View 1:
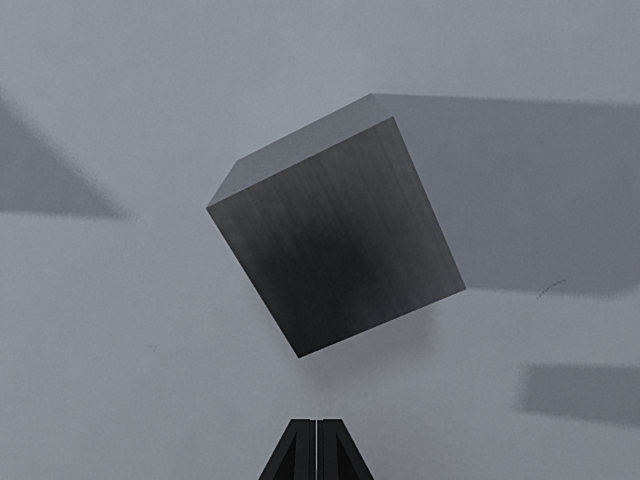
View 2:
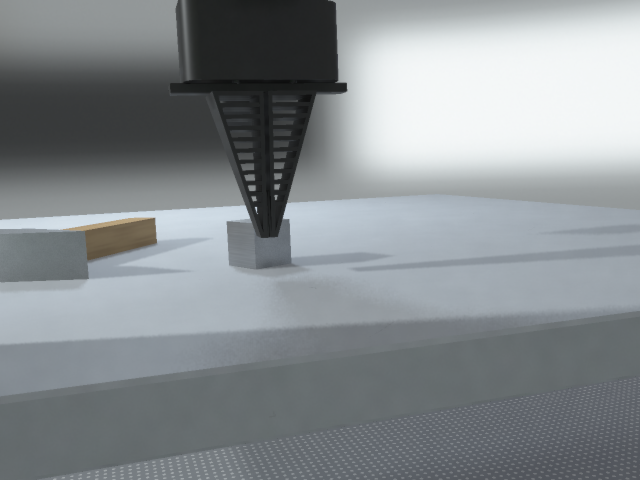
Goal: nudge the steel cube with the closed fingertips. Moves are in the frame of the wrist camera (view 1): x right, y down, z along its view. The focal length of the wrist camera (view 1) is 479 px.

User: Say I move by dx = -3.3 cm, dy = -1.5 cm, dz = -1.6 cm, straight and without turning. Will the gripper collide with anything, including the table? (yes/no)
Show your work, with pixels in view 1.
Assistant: Path of the gripper's tip: [316, 446] to [131, 402]
Height above the table: 2.5 cm to 3.4 cm
Nothing is in the way.
Answer: no
